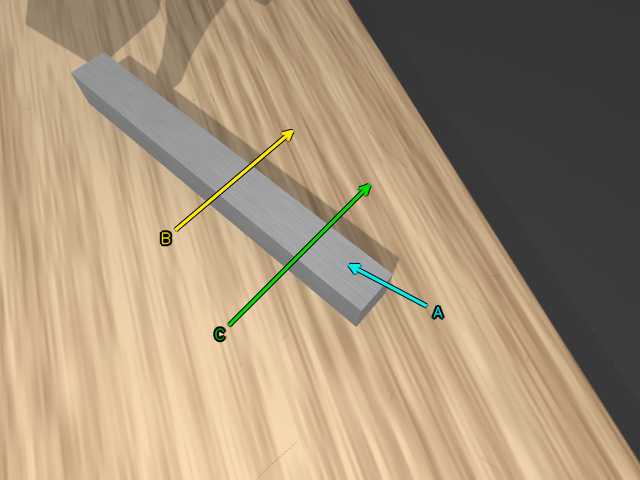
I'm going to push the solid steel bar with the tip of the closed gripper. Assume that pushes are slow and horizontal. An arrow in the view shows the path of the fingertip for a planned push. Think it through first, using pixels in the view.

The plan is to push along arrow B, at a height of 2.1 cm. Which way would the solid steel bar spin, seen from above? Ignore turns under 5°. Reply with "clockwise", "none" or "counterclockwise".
Center of mass: [217, 175]
Path: [176, 229] to [291, 131]
Looking along the push, its line passes 1.5 cm right of the center of mass.
Pushing on the right turns it counterclockwise.
Answer: counterclockwise
